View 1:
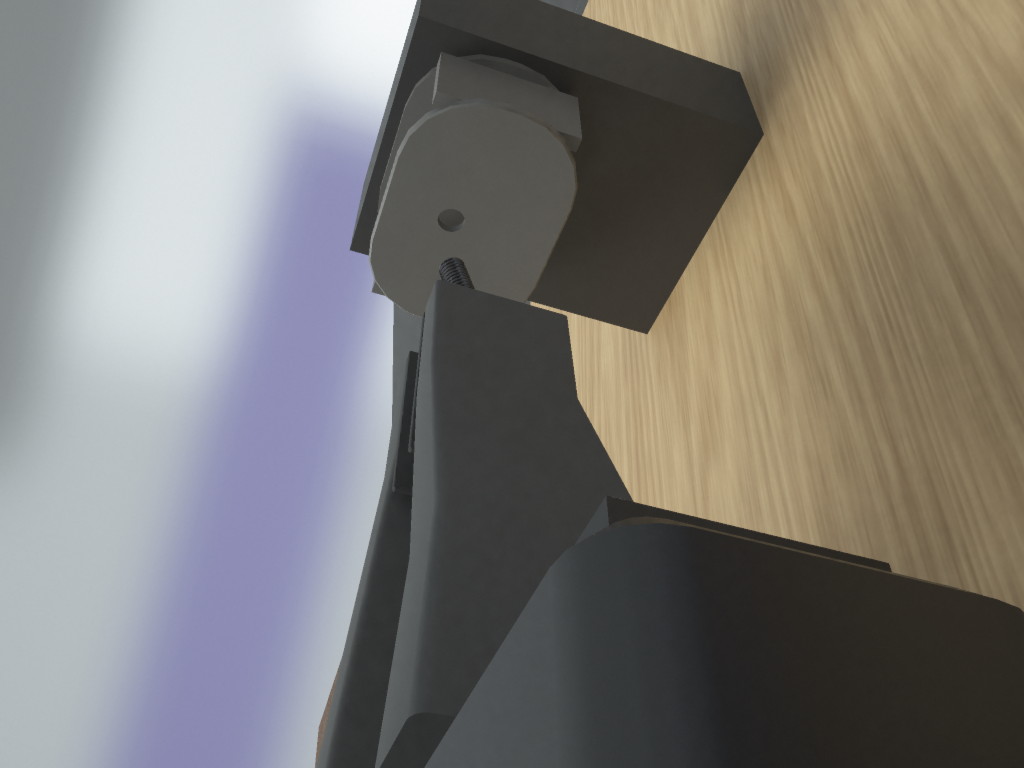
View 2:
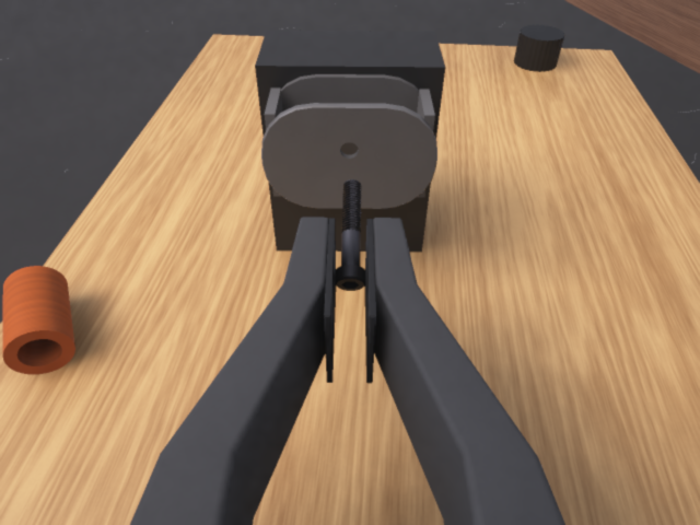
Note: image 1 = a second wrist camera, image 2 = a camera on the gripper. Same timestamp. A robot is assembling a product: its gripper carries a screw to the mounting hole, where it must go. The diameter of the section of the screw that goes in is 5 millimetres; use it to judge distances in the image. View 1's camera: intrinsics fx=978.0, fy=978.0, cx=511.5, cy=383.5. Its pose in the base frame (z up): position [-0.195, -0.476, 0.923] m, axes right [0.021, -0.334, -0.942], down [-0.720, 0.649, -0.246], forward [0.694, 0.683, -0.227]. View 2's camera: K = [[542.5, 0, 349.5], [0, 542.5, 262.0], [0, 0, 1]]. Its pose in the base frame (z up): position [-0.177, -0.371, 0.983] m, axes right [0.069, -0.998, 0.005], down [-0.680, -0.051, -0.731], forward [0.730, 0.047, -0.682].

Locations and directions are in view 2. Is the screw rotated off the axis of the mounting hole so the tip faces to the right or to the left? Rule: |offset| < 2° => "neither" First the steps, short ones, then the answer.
Tip at (352, 184)
30 mm back along its center line: (350, 284)
If it were straight, that would be at (351, 259)
The difference has a component of 1.2 px to the left
At about 4.22 px/mm, that's 1.2 / 4.22 = 0.3 mm
Its rear end leans asin(0.3 / 30) = 1° that way, so its tip points to the right
Final answer: neither
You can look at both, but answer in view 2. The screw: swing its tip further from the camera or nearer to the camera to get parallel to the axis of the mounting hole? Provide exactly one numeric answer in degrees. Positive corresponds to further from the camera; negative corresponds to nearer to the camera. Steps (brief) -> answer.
Tip at (352, 184)
30 mm back along its center line: (350, 284)
If it were straight, that would be at (351, 259)
The difference has a component of 29.5 px further from the camera
At about 3.03 px/mm, that's 29.5 / 3.03 = 9.7 mm
Its rear end leans asin(9.7 / 30) = 19° that way, so its tip points nearer to the camera
Final answer: 19
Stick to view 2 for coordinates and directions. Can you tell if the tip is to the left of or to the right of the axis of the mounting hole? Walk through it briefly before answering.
Tip at (352, 184), mounting hole at (349, 150)
Gap along the axis ≈ 16.5 mm
Pushed straight in, it lands at (352, 152)
Its miss has a component of 3.2 px to the right
Scale that way ≈ 3.42 px/mm
Offset = 3.2 / 3.42 = 0.9 mm
Final answer: Right
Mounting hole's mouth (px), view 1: (451, 220)
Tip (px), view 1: (451, 266)
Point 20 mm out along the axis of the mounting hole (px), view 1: (446, 281)
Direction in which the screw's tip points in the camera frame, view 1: [-0.30, -0.73, 0.62]
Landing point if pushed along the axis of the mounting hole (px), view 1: (455, 217)
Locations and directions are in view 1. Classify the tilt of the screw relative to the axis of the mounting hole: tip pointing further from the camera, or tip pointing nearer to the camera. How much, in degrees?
Nearer, 5°
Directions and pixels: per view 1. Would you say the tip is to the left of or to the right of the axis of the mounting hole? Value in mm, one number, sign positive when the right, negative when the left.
0.7
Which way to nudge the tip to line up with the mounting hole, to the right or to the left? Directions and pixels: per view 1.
Left
